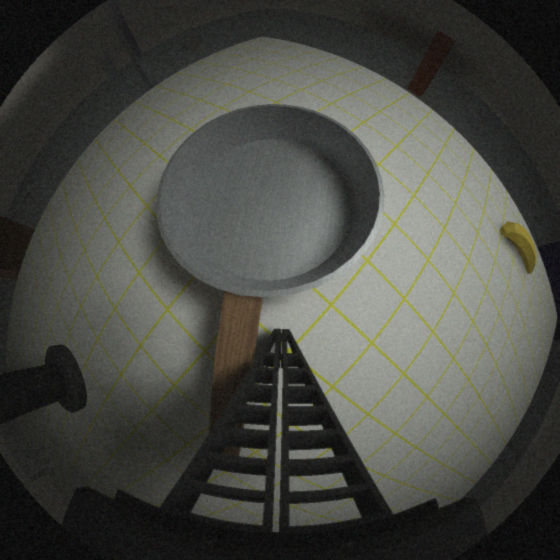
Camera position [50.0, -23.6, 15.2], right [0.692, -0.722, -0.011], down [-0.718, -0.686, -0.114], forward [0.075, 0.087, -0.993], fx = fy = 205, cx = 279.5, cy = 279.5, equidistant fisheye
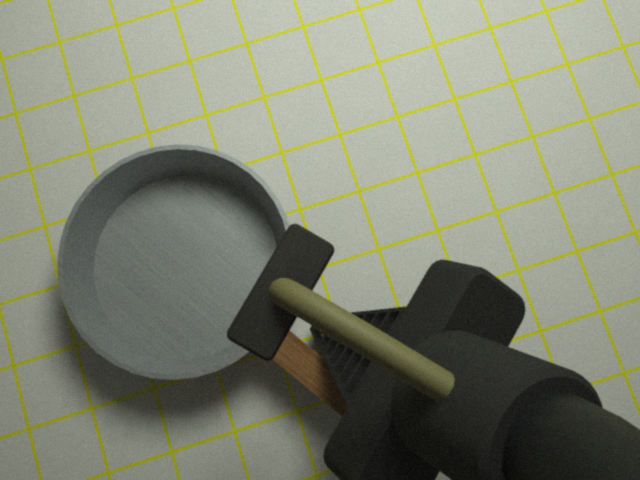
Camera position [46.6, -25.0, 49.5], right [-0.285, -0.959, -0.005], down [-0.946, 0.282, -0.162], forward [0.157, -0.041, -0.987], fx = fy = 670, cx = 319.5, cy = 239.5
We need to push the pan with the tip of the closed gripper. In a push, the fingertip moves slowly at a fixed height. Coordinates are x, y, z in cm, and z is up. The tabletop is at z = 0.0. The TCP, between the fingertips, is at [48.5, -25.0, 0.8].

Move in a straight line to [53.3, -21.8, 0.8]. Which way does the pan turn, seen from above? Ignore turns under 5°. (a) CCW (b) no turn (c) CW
a

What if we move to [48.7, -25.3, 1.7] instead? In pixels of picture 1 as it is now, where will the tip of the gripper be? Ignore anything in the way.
[287, 335]

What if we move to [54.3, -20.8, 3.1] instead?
[296, 222]
